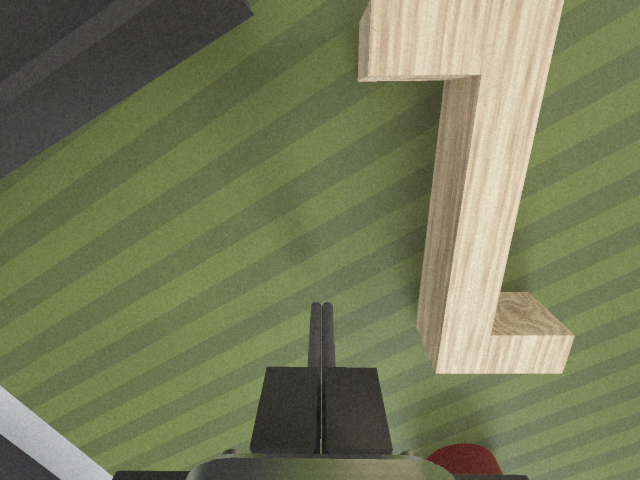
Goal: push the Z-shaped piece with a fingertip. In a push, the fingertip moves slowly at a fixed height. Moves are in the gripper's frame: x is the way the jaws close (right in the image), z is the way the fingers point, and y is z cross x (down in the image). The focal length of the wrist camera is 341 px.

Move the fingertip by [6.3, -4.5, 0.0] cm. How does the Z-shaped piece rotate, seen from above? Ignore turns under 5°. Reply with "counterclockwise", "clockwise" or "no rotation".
counterclockwise
